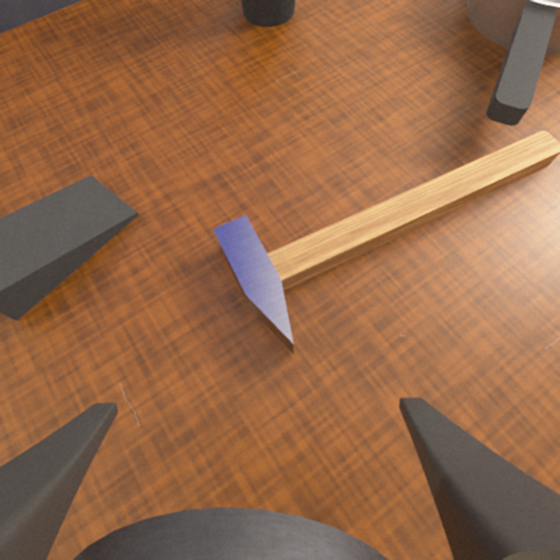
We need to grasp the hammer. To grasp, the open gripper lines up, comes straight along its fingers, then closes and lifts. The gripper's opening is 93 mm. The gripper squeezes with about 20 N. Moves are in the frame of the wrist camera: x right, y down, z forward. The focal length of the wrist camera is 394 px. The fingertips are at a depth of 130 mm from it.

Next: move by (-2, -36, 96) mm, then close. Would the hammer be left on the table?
No
